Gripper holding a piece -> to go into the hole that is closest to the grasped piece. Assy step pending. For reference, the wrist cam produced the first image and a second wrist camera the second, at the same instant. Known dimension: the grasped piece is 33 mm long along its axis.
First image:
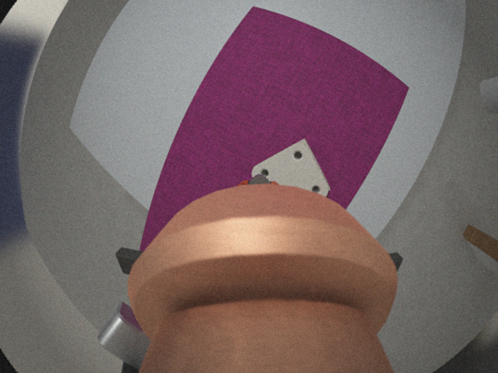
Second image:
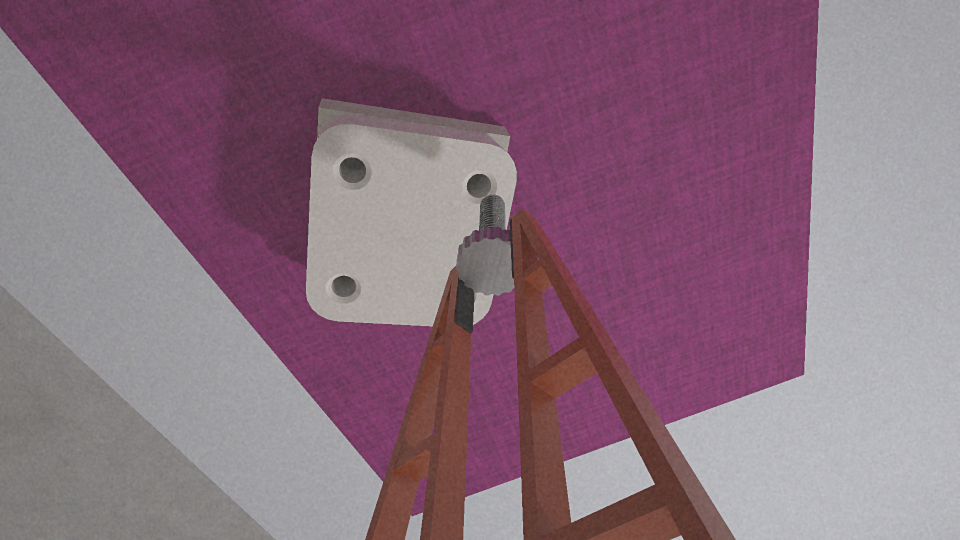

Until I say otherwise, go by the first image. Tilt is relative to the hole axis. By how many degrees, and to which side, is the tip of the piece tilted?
16° to the left
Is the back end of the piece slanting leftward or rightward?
It slants rightward.
